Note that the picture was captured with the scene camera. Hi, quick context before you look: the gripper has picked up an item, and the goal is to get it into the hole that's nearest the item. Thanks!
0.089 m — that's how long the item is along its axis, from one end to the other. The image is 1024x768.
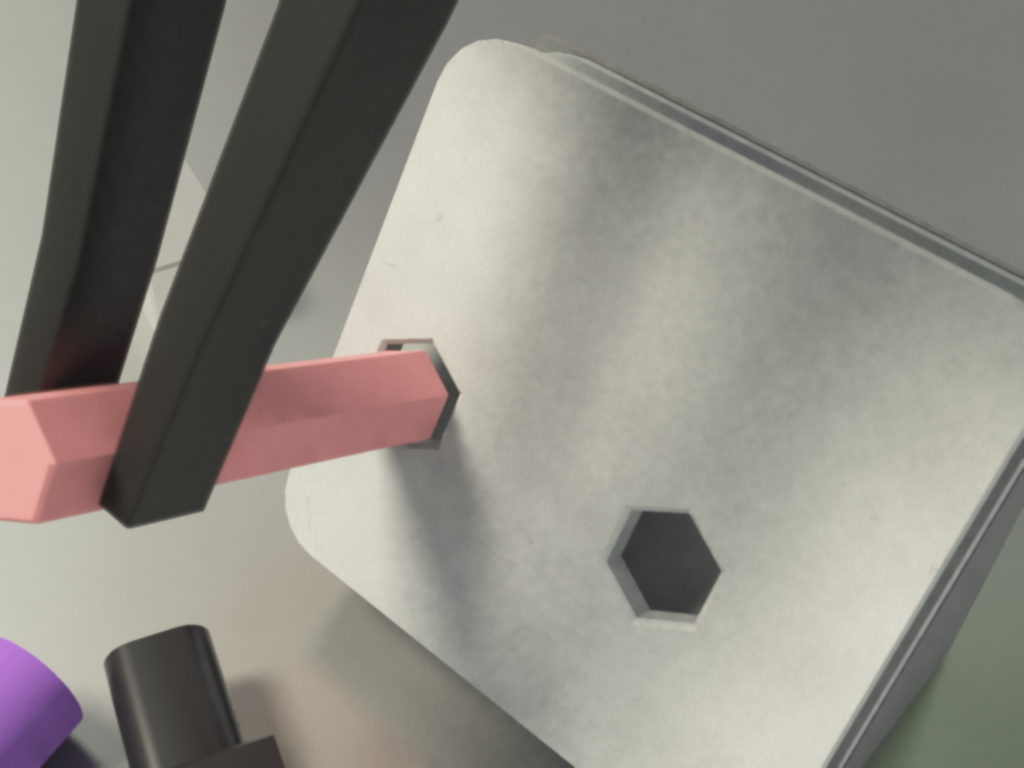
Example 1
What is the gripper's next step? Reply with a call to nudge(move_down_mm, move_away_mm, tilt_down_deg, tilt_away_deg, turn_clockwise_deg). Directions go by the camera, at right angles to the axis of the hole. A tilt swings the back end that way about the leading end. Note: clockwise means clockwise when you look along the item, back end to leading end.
nudge(0.0, 0.0, 0, 0, 0)

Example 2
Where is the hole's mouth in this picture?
(410, 394)

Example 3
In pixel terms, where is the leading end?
(409, 394)

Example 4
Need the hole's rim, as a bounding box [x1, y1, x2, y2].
[367, 343, 454, 444]

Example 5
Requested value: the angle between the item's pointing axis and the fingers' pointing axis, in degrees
90°

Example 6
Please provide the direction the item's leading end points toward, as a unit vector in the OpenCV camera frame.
[0.54, -0.10, 0.83]

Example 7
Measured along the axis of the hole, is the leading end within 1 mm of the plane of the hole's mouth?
Yes

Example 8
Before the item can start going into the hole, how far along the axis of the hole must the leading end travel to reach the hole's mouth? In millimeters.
0 mm

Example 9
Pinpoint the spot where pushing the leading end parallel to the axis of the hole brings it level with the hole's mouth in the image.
(410, 393)
